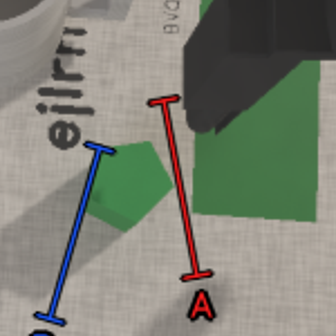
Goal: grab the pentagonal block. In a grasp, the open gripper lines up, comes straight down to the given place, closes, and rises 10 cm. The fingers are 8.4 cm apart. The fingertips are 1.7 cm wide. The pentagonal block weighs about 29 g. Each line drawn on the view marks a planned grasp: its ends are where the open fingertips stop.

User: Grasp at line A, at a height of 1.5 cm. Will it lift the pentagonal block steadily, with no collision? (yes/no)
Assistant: no
